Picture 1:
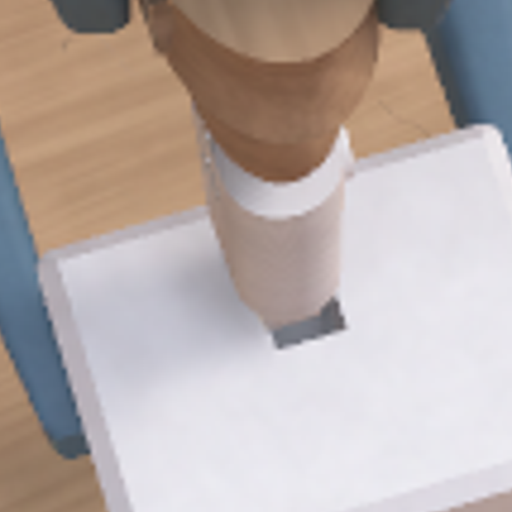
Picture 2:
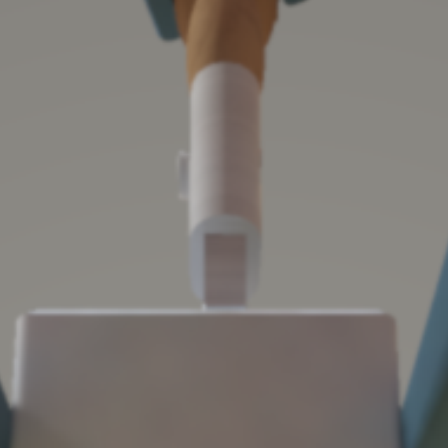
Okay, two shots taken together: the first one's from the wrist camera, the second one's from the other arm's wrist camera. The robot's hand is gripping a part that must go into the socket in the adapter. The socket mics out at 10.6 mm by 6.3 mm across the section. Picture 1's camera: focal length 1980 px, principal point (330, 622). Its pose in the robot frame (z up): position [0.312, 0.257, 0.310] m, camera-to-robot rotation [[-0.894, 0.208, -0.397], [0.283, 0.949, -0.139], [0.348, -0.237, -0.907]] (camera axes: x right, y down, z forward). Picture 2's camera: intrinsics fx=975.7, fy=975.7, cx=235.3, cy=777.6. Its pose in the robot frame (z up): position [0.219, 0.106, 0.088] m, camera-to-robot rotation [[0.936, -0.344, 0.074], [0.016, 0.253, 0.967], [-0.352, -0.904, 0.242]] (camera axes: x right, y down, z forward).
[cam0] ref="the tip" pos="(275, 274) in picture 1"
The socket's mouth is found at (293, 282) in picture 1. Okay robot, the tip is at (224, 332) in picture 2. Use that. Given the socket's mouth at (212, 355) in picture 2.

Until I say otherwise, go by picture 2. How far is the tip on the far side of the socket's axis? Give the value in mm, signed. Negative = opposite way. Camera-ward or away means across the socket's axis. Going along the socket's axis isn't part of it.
-0.1
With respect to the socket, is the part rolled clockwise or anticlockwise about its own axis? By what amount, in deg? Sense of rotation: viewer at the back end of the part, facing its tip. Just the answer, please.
1.3° anticlockwise
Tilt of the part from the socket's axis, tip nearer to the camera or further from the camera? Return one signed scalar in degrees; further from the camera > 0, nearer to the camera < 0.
0.0
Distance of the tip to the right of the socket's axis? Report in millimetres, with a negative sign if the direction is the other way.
1.5
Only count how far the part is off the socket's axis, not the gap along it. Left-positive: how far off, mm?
-1.5 mm
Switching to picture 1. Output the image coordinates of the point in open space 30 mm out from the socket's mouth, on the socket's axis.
(288, 137)
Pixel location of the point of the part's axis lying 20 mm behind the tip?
(269, 181)
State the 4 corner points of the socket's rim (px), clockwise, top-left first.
(240, 236), (310, 216), (347, 329), (276, 350)
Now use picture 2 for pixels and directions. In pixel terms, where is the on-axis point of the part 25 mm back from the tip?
(225, 160)
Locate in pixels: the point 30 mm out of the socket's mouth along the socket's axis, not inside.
(213, 148)
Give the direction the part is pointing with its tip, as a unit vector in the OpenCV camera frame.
[0.00, 0.97, -0.23]
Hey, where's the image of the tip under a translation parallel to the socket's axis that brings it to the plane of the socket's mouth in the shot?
(224, 355)
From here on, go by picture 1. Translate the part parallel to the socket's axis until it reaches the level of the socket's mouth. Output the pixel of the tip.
(276, 287)
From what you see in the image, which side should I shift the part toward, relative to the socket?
The right
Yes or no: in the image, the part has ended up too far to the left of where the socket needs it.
Yes
